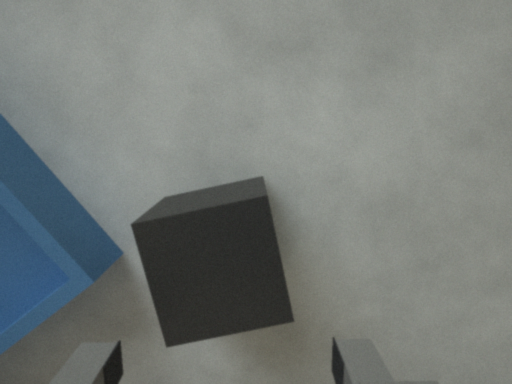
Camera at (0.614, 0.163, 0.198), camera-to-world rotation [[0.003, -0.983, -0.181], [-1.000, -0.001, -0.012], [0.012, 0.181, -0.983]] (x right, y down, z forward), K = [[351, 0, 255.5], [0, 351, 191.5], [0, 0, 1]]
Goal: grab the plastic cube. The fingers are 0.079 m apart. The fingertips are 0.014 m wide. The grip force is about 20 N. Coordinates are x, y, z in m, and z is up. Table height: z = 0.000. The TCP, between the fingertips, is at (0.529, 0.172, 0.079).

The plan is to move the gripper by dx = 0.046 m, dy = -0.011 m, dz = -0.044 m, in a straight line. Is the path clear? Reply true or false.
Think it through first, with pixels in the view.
Path of the gripper's tip: (227, 355) to (255, 210)
Height above the table: 0.079 m to 0.035 m
After 0.031 m, a finger hits the plastic cube at (141, 262).
Answer: false
